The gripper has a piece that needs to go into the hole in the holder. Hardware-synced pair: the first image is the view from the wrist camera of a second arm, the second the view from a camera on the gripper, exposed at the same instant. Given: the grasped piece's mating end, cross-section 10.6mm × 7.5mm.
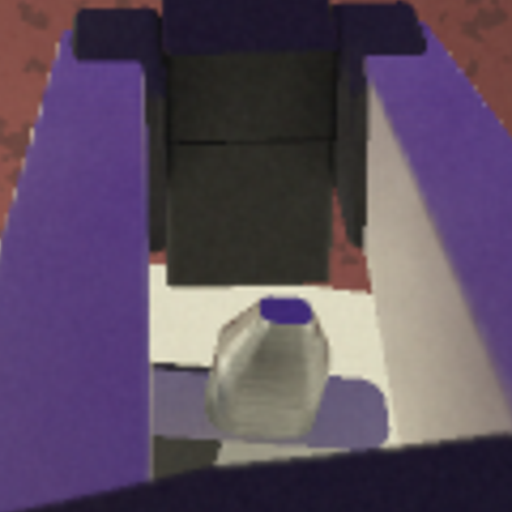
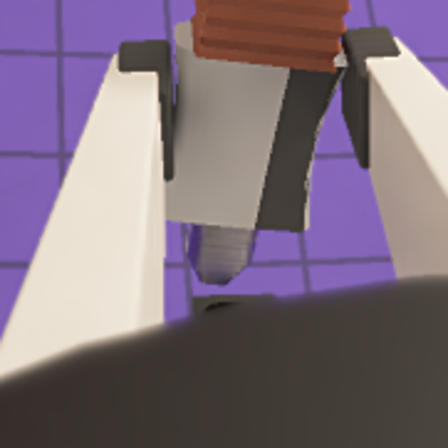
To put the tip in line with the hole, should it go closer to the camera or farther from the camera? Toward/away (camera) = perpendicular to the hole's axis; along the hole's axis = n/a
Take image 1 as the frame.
closer

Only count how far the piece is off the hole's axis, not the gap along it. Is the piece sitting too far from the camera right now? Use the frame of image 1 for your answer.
Yes

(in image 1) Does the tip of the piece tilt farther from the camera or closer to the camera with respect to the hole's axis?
closer

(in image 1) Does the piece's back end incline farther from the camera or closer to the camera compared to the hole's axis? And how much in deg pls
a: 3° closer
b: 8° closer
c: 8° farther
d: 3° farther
c

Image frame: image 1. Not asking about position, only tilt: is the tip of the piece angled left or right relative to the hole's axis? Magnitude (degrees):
right, 9°

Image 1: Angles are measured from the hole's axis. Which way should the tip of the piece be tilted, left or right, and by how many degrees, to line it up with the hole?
Left, 9 degrees

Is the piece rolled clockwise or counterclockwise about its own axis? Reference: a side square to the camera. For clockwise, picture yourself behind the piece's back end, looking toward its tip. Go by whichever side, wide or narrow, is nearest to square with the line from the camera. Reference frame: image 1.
clockwise

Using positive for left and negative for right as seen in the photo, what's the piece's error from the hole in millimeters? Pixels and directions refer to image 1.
-3.7 mm

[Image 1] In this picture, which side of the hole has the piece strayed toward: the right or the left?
It has strayed toward the right.
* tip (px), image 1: (285, 310)
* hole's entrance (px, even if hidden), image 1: (245, 248)
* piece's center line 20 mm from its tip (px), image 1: (248, 444)
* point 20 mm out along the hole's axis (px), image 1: (243, 416)
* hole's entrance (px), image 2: (235, 319)
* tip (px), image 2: (213, 278)
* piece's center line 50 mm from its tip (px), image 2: (270, 1)
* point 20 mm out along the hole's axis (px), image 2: (240, 236)
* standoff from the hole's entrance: 8.6 mm
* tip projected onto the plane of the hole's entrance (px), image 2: (212, 312)
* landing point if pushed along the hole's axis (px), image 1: (287, 235)
